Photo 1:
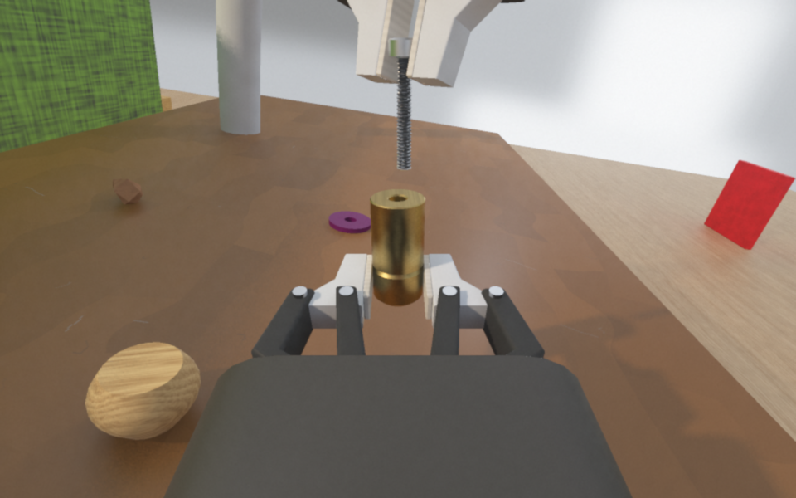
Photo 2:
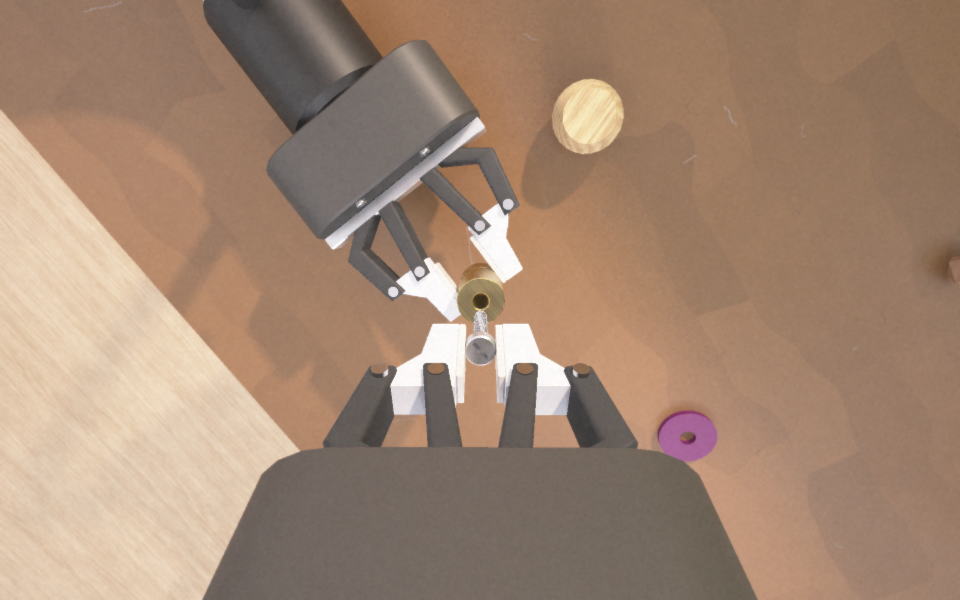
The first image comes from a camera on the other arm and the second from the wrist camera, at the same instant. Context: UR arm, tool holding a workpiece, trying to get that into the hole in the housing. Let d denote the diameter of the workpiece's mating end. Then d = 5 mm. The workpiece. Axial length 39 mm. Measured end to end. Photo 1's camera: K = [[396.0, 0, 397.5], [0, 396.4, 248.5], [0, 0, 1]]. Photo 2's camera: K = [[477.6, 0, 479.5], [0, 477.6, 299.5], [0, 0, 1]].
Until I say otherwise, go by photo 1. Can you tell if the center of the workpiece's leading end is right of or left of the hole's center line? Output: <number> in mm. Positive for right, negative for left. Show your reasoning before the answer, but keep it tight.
Leading end at [403, 168], hole at [397, 197]
Gap along the axis ≈ 9.3 mm
Pushed straight in, it lands at [403, 194]
Its miss has a component of 6.3 px right
Scale that way ≈ 2.88 px/mm
Offset = 6.3 / 2.88 = 2.2 mm
Answer: 2.2

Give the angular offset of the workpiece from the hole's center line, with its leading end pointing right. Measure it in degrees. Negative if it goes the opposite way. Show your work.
Leading end at [403, 168]
30 mm back along its center line: [404, 72]
If it were straight, that would be at [404, 72]
The difference has a component of 0.0 px right
At about 3.28 px/mm, that's 0.0 / 3.28 = 0.0 mm
Its rear end leans asin(0.0 / 30) = 0° that way
Answer: 0

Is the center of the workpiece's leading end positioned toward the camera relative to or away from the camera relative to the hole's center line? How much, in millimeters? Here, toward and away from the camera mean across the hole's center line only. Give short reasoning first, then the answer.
Photo 1: leading end at [403, 168], hole at [397, 197]
Photo 2: leading end at [480, 316], hole at [480, 301]
Let g be the gap along the axis, d the offset away from photo 1's camera, and s the offset to the right in photo 1
s ≈ 2.2 mm
In photo 1 it looks 9.7 mm out along the axis: 0.94 g + 0.34 d = 9.7
In photo 2 it looks 5.7 mm out along the axis: 0.23 g + 0.78 d + 0.58 s = 5.7
Solving: g = 9.3 mm, d = 2.9 mm
Answer: 2.9 mm away

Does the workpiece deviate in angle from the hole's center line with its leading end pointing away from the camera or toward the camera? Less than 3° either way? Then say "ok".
ok
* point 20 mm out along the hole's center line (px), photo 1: [397, 138]
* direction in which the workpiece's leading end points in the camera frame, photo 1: [0.00, 0.89, 0.46]
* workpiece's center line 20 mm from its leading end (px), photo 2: [480, 332]
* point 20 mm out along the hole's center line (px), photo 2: [480, 314]
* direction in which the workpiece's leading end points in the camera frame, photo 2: [0.00, -0.23, 0.97]
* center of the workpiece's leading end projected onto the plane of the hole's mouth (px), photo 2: [480, 310]
